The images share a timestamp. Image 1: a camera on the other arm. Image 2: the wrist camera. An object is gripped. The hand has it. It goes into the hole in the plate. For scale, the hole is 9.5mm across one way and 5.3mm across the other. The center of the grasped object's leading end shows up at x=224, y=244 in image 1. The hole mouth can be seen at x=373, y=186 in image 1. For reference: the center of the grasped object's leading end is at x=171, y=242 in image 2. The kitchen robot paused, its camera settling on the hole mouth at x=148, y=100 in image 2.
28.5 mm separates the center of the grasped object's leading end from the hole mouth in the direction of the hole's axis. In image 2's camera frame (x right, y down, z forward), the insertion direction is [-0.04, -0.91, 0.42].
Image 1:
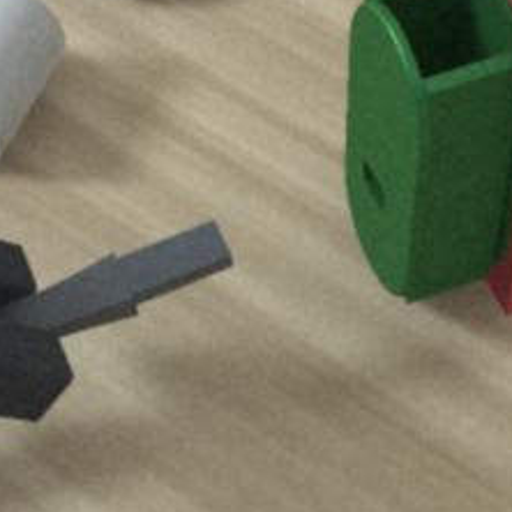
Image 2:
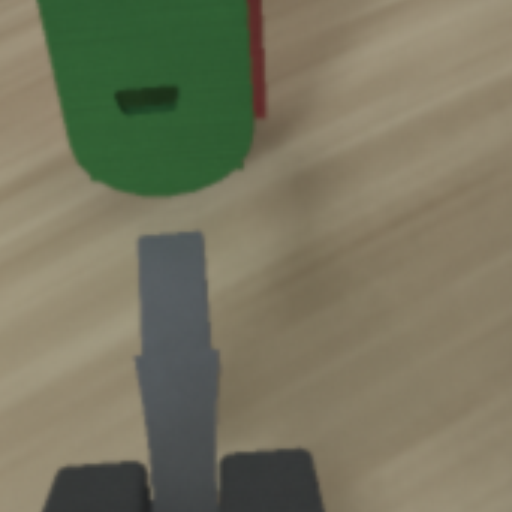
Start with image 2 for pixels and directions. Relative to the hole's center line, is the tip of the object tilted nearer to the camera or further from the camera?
nearer
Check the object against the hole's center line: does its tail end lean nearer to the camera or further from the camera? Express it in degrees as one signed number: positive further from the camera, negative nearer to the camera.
6.0
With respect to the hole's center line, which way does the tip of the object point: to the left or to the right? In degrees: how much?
0.5° left
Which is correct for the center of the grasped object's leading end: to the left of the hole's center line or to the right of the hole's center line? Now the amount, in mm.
2.4 mm right
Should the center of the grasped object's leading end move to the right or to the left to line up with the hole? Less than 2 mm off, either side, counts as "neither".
left
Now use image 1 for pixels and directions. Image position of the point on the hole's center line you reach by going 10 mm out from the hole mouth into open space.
x=320, y=204
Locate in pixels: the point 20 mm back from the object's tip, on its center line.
x=114, y=288
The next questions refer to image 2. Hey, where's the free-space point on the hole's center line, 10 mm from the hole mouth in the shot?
x=149, y=149
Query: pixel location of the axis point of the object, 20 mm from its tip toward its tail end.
x=178, y=377
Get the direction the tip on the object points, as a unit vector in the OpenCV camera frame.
[-0.05, -0.94, 0.32]
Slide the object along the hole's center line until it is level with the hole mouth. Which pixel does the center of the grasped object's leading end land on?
x=164, y=94
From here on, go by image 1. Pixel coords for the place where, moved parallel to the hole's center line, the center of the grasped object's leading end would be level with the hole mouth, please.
x=379, y=193
